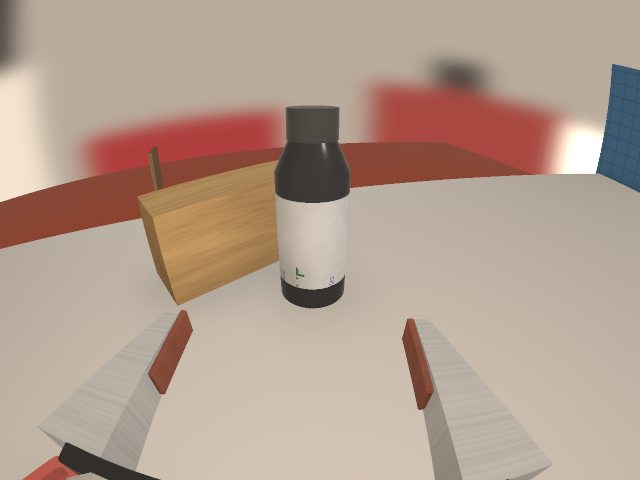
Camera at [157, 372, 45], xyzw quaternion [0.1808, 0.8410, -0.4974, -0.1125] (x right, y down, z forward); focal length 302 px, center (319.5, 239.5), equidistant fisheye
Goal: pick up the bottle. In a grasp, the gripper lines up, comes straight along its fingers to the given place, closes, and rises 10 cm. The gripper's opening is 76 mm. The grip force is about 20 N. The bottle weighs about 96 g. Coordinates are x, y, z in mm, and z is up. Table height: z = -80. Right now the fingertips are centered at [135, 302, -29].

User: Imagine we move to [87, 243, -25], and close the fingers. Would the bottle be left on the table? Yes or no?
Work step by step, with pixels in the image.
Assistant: Open fingertips: [267, 220] and [406, 223]
Their height above the table: 55 mm
Way in: clear.
The fingers overlap it by 7 mm from their tips.
They meet a corner or a slope.
That's too steep for friction to hold.
Answer: Yes

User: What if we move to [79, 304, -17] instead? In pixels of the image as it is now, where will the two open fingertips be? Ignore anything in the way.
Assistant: [332, 262] and [508, 262]

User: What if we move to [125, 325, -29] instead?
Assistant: [226, 361] and [466, 361]

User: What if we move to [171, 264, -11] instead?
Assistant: [100, 246] and [264, 252]

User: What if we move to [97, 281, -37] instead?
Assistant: [270, 281] and [434, 283]
